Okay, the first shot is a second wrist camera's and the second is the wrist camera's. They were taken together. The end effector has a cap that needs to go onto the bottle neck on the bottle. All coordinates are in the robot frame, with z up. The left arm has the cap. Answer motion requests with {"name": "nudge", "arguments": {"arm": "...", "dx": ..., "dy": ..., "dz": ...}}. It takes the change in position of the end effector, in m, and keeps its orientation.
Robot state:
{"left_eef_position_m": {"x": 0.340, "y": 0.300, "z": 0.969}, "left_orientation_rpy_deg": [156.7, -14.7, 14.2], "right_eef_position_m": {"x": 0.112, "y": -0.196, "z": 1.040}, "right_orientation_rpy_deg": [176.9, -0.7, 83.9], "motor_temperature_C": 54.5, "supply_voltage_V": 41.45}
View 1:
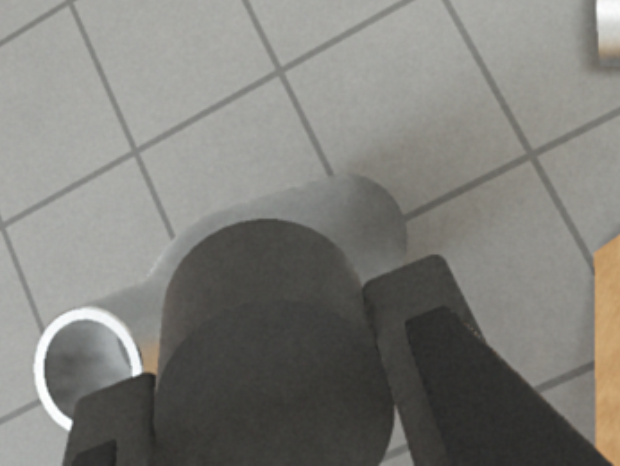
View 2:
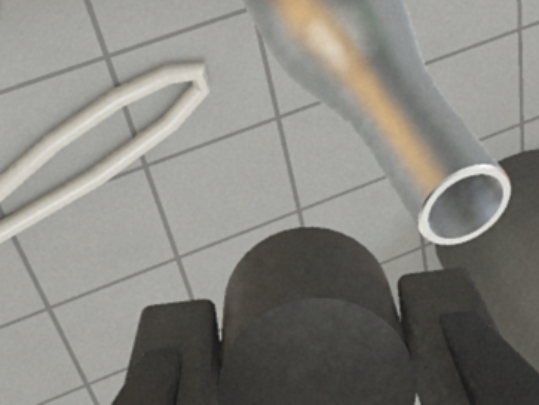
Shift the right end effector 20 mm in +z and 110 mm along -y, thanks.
{"name": "nudge", "arguments": {"arm": "right", "dx": 0.000, "dy": -0.110, "dz": 0.020}}
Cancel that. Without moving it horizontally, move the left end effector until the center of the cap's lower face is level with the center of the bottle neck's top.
{"name": "nudge", "arguments": {"arm": "left", "dx": 0.000, "dy": 0.000, "dz": -0.006}}
